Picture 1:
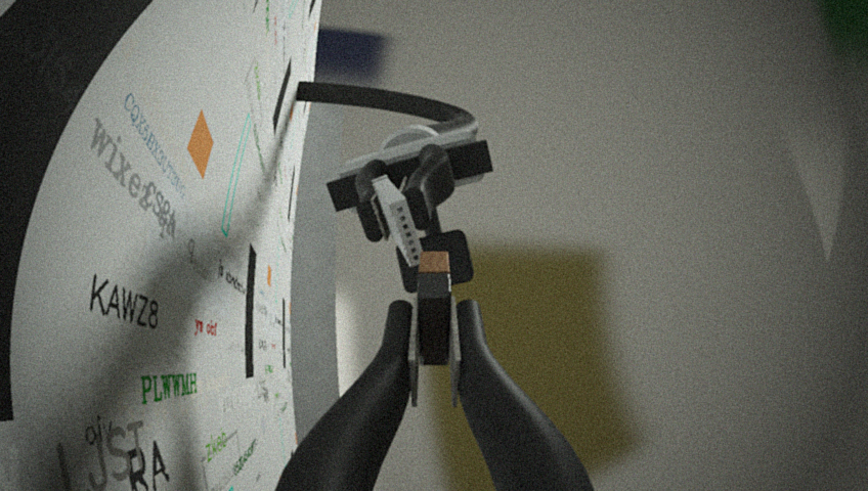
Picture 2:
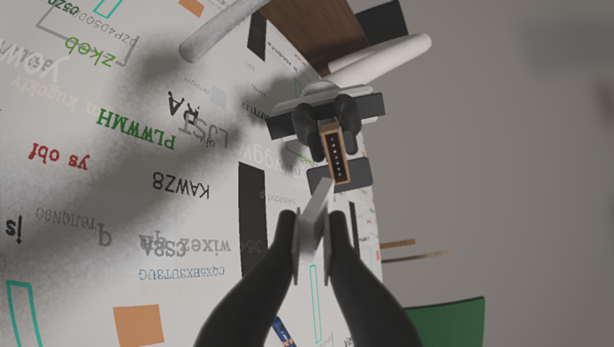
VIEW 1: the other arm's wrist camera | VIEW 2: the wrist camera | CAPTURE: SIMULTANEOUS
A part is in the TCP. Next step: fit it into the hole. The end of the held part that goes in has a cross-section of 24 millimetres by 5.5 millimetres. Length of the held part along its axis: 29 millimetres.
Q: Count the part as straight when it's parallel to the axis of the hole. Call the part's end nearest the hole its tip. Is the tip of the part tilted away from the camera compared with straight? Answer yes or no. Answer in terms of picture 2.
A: no
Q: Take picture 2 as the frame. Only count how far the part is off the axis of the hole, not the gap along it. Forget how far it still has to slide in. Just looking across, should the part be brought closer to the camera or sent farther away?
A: closer
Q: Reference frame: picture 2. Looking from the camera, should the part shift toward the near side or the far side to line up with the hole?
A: Near side
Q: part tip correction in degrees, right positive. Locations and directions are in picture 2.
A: -19.5
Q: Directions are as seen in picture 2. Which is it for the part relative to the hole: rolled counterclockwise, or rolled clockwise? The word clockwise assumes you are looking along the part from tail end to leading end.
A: clockwise
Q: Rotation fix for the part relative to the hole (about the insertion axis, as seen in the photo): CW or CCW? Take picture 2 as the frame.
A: CCW
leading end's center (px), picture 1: (408, 234)
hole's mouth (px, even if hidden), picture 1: (434, 287)
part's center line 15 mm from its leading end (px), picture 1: (397, 218)
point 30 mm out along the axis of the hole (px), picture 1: (434, 248)
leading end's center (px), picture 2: (327, 198)
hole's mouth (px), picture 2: (336, 158)
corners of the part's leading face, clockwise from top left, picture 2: (322, 176), (334, 178), (331, 217), (321, 215)
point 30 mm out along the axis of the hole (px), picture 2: (344, 193)
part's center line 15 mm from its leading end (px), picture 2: (317, 219)
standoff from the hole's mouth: 3.3 mm
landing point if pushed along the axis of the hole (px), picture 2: (327, 194)
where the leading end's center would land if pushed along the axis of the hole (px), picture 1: (407, 238)
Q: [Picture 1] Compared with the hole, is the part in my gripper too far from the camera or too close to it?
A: It's too close to the camera.
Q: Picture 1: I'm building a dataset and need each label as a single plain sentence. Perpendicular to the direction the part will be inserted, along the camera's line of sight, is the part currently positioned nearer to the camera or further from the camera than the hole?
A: It is positioned nearer to the camera.
